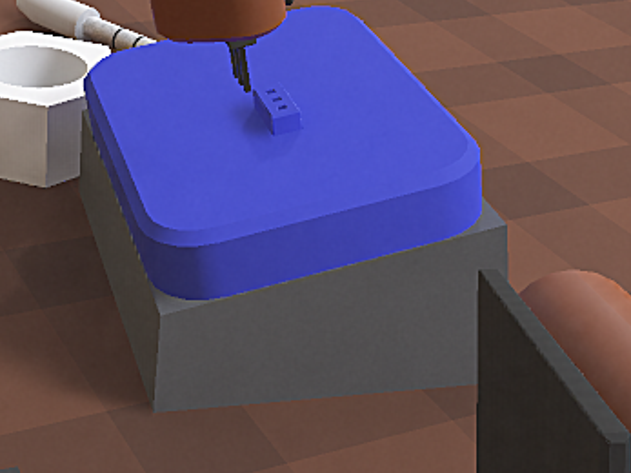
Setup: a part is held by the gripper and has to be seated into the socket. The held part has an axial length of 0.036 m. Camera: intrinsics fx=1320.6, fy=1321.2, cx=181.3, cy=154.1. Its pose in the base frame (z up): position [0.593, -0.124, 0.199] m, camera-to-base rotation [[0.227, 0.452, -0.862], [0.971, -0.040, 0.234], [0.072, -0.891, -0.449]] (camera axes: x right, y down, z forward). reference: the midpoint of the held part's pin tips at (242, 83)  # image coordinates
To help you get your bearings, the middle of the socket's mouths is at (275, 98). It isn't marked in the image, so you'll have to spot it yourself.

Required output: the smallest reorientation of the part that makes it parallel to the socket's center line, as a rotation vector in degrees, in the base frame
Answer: [0, 3, 1]
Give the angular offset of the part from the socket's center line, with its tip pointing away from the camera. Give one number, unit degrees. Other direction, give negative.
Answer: -3
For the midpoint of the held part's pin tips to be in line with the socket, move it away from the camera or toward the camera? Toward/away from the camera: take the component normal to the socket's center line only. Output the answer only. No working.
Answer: away
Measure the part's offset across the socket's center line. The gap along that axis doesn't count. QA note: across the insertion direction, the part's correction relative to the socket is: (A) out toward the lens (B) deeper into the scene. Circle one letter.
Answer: B
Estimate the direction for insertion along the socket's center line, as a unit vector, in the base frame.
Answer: [0.00, 0.22, -0.97]
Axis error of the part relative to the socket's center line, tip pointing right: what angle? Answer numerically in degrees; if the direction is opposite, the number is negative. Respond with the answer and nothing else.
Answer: 1
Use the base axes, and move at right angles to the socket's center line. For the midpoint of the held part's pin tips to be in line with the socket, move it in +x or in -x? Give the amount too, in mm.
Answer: -x, 13 mm
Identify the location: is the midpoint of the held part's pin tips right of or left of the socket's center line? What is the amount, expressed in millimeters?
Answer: left, 5 mm
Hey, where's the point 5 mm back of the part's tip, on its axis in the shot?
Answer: (238, 56)
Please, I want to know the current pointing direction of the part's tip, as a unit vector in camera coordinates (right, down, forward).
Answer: [0.17, 0.88, 0.44]
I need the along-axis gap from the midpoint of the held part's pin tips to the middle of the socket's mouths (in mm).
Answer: 11 mm
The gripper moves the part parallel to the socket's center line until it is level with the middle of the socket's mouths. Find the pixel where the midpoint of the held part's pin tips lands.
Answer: (250, 140)
